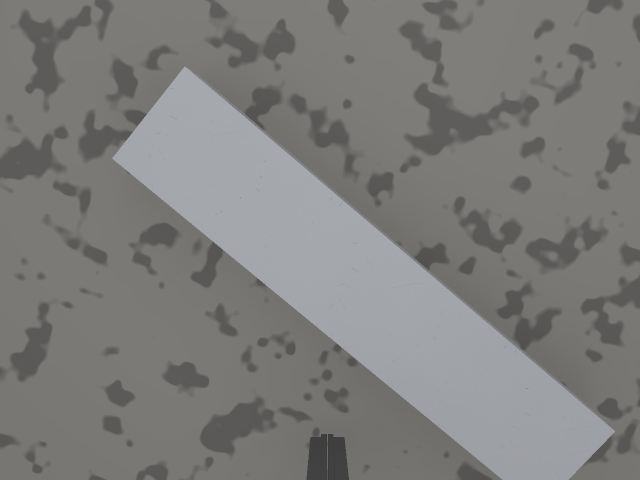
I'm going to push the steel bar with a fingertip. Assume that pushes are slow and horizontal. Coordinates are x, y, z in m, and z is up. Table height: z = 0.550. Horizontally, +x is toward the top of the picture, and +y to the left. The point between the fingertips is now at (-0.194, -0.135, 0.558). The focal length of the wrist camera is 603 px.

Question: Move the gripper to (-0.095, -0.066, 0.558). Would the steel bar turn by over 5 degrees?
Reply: No

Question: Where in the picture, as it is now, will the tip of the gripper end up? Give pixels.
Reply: (38, 64)
